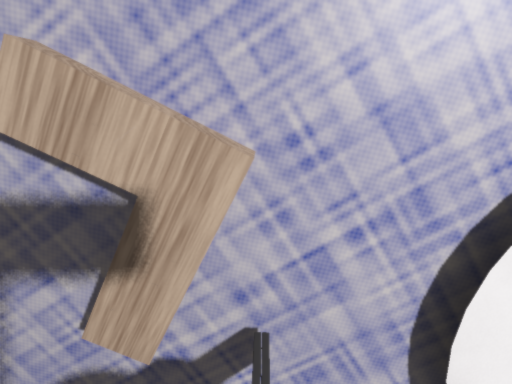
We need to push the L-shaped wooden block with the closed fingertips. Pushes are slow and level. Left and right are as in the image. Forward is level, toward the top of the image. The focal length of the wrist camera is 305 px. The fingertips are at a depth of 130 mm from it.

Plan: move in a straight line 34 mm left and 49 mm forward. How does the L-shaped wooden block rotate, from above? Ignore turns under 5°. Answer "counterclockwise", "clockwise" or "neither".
neither

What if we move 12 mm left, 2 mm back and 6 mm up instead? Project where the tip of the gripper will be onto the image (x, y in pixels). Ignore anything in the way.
(232, 363)
